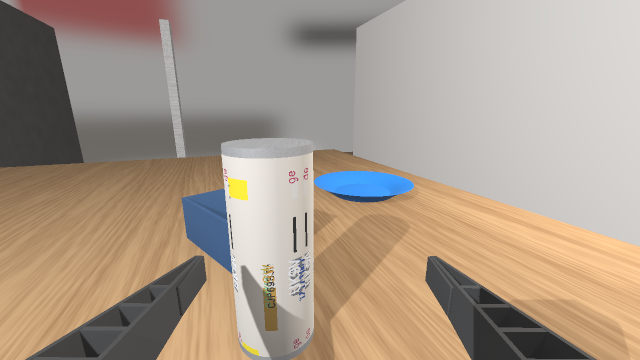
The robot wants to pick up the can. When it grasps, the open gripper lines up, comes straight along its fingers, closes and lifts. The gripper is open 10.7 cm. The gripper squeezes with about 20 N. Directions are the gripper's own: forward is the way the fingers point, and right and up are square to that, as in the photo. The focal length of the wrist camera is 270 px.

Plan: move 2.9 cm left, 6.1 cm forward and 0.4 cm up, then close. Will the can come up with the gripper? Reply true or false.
true
